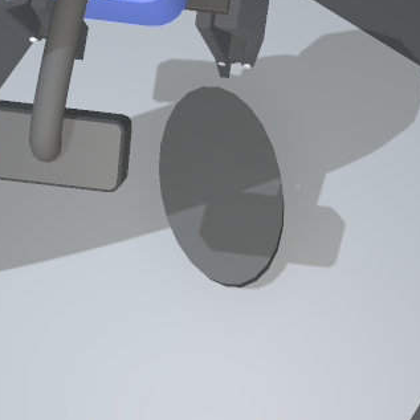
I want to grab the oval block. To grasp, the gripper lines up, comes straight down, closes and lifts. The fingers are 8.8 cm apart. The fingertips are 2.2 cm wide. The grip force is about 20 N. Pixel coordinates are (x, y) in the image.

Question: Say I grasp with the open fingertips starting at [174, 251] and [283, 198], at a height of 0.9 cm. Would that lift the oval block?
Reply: No.
